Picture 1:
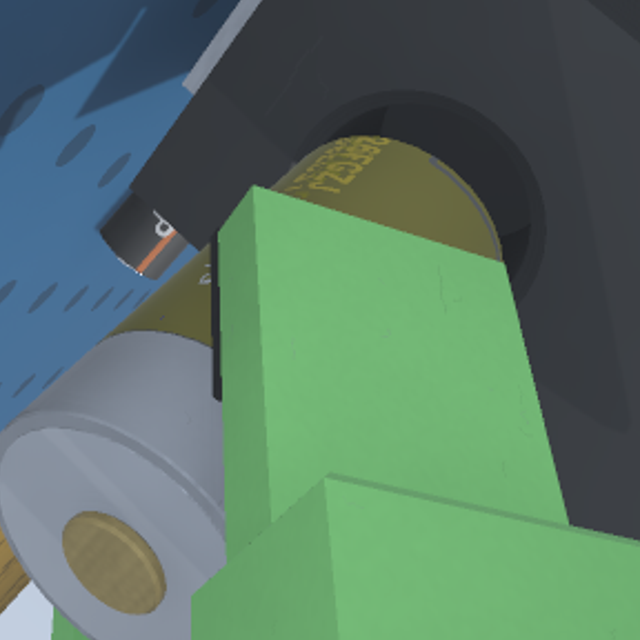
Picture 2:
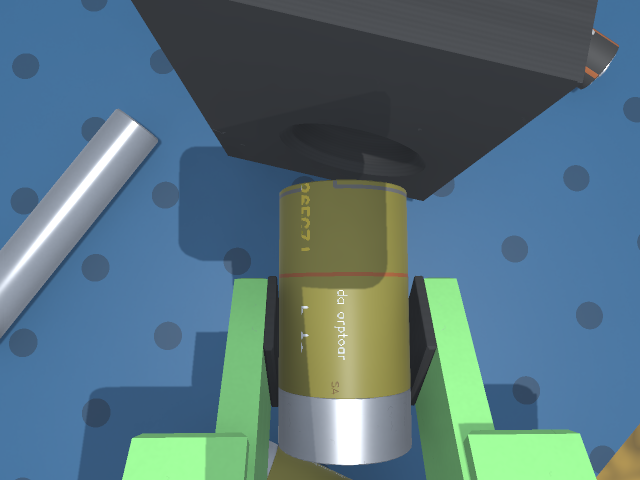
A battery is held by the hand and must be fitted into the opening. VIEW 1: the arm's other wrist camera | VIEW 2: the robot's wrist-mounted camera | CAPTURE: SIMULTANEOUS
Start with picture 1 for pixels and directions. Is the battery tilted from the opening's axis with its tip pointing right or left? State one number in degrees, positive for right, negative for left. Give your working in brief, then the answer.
Tip at [386, 244]
50 mm back along its center line: [118, 557]
If it were straight, that would be at [184, 474]
The difference has a component of 79.9 px left
At about 12.74 px/mm, that's 79.9 / 12.74 = 6.3 mm
Its rear end leans asin(6.3 / 50) = 7° that way, so its tip points right
=> 7
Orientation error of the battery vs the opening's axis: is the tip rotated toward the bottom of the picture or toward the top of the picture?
Up
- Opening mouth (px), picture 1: [408, 221]
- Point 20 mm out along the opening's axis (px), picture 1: [355, 281]
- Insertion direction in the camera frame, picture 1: [0.42, -0.28, 0.87]
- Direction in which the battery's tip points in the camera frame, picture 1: [0.52, -0.44, 0.73]
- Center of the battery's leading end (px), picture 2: [342, 192]
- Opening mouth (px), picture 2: [351, 152]
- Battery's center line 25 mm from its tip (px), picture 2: [343, 314]
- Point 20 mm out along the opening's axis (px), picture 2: [330, 246]
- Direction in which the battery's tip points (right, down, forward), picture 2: [0.00, -0.99, 0.10]
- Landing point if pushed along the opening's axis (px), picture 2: [351, 153]
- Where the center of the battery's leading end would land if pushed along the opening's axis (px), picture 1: [407, 220]
